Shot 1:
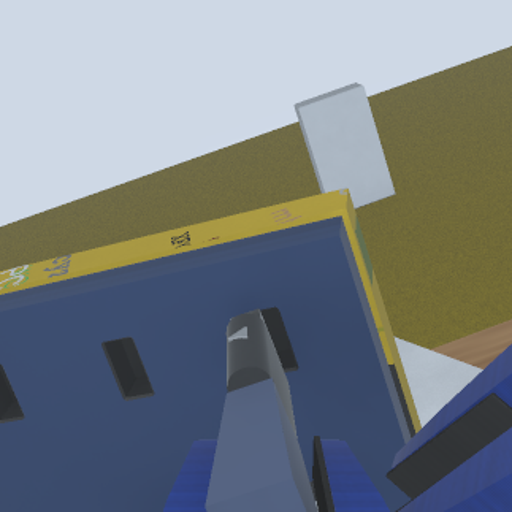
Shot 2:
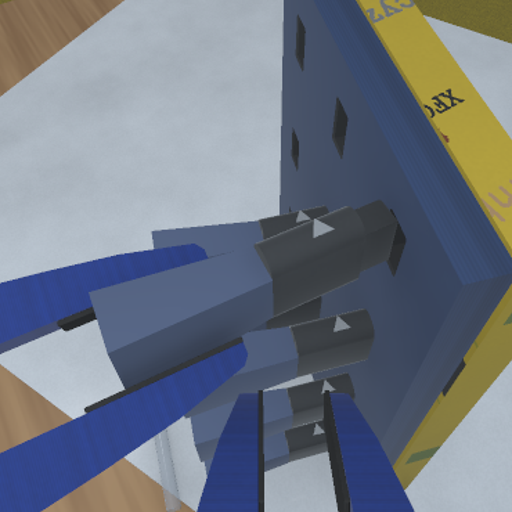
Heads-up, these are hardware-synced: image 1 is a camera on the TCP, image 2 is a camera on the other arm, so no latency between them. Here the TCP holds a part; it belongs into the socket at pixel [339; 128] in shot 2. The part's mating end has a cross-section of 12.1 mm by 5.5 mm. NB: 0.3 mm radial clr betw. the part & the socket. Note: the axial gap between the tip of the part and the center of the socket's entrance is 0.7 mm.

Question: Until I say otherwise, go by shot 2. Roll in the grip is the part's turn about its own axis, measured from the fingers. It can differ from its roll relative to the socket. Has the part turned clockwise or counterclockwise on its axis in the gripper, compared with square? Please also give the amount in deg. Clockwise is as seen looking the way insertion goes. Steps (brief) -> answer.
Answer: Across its tip, its midline runs from [377, 219] to [393, 240]
Square in the fingers, that would run from [378, 216] to [392, 242]
So it's rolled about 21° counterclockwise
Answer: Counterclockwise, 21°

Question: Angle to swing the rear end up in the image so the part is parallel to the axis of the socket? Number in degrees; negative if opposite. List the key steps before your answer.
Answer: Tip at [385, 229]
50 mm back along its center line: [118, 345]
If it were straight, that would be at [107, 291]
The difference has a component of 48.9 px down in the image
At about 6.19 px/mm, that's 48.9 / 6.19 = 7.9 mm
Its rear end leans asin(7.9 / 50) = 9° that way, so its tip points up in the image
Answer: 9

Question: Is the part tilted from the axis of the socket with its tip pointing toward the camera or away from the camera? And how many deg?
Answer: Away, 7°

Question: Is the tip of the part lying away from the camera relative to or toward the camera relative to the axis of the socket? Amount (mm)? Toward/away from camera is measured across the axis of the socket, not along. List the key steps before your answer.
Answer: Shot 2: tip at [385, 229], socket at [339, 128]
Shot 1: tip at [256, 340], socket at [128, 369]
Let g be the gap along the axis, d the offset away from shot 2's camera, and s the offset downward in shot 2
s ≈ 21.2 mm
In shot 2 it looks -4.6 mm out along the axis: 0.96 g + 0.28 d - 0.02 s = -4.6
In shot 1 it looks -15.1 mm out along the axis: 0.62 g + 0.77 d - 0.12 s = -15.1
Solving: g = 0.5 mm, d = -16.7 mm
Answer: Toward, 16.7 mm
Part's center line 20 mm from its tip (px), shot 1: [261, 402]
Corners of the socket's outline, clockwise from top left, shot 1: [103, 344], [130, 338], [152, 394], [125, 399]
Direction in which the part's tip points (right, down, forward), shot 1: [0.00, -0.22, 0.98]
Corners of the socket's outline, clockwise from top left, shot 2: [337, 97], [347, 117], [341, 158], [332, 138]
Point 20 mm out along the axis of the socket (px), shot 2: [248, 146]
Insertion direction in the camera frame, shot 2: [0.97, -0.19, 0.14]
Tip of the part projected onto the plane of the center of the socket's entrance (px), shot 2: [388, 228]
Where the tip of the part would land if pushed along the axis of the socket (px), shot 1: [256, 338]

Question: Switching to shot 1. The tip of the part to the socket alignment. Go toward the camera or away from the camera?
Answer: Away

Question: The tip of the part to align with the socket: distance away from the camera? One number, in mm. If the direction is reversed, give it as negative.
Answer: 17.8
